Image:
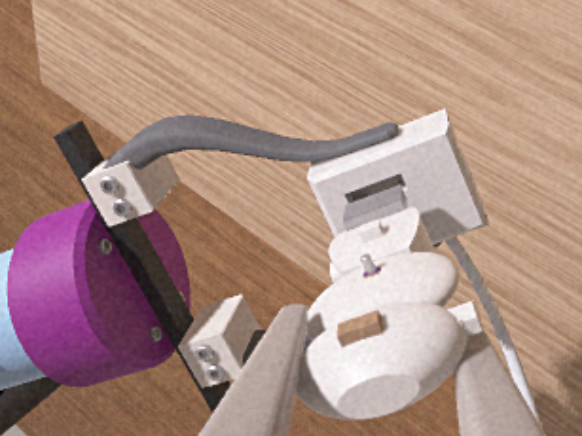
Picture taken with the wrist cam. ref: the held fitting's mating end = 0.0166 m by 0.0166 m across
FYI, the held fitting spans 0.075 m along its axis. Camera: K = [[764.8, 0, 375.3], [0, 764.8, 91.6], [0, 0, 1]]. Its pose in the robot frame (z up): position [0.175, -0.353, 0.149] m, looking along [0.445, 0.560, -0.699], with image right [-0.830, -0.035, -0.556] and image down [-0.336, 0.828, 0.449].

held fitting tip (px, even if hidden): (384, 218)
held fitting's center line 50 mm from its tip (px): (380, 320)
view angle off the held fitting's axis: 25.9°
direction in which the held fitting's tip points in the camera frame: [0.03, -0.28, 0.96]
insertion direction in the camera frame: [0.02, -0.28, 0.96]
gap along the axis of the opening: 6.3 mm
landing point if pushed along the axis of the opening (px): (384, 209)
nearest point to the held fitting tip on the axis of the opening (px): (383, 219)
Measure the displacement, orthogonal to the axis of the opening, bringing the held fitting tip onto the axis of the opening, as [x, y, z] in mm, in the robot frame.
[0.1, 0.2, 0.1]
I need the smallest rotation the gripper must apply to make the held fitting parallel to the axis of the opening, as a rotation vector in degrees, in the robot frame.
[0, 0, 0]
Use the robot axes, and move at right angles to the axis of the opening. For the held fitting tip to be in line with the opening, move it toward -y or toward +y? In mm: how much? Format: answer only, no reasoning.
+y, 0.2 mm
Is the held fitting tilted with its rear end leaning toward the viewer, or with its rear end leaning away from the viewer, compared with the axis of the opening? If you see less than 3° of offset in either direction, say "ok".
ok
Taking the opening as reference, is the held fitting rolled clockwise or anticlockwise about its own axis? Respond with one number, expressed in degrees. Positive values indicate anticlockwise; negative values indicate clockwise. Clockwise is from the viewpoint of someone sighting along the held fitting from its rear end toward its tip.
0.0
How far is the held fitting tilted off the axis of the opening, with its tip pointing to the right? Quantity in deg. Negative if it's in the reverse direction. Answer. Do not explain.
+0.4
